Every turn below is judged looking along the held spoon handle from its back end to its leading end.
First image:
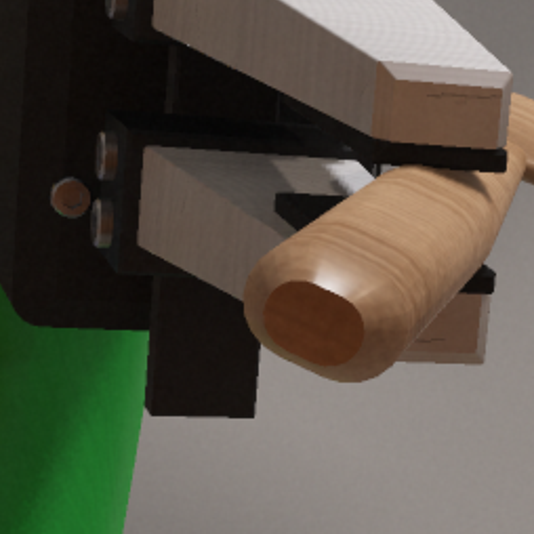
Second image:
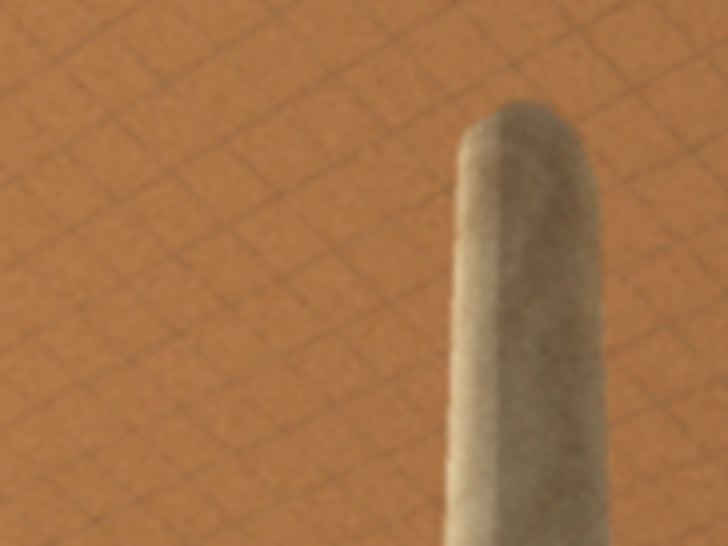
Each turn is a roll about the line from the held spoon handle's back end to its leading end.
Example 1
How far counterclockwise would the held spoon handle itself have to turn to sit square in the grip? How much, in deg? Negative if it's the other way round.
-19
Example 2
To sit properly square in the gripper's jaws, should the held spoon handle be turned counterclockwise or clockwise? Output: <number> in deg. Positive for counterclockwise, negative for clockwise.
-19
